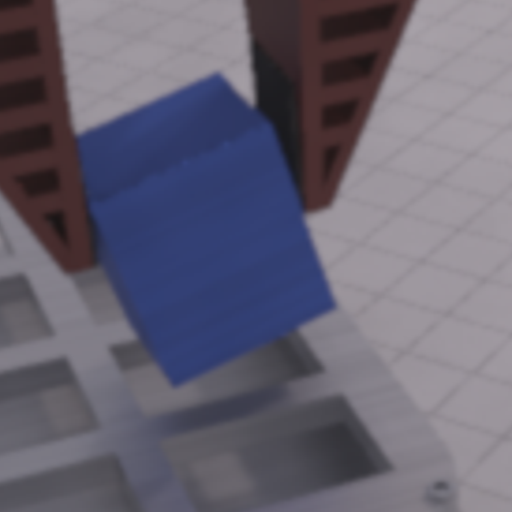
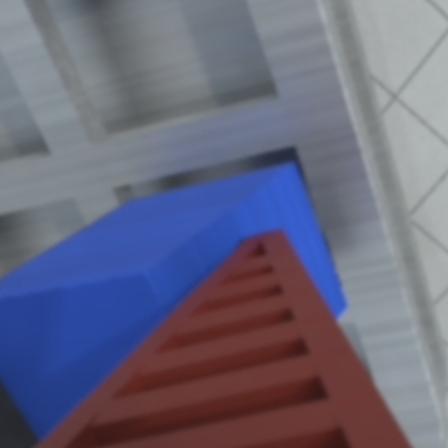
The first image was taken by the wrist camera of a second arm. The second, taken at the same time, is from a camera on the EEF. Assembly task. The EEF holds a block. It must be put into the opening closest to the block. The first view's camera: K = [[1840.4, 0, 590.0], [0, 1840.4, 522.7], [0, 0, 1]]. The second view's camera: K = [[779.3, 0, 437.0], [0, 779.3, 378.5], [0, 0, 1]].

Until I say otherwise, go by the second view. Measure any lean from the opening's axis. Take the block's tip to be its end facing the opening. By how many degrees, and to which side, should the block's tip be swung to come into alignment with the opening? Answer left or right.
13 degrees, left

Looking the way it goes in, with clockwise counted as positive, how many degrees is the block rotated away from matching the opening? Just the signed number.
-3

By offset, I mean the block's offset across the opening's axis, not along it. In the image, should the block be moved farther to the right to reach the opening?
No

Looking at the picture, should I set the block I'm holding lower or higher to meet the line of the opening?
lower

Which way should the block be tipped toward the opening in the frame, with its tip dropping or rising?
dropping

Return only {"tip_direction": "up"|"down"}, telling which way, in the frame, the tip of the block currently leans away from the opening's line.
{"tip_direction": "up"}
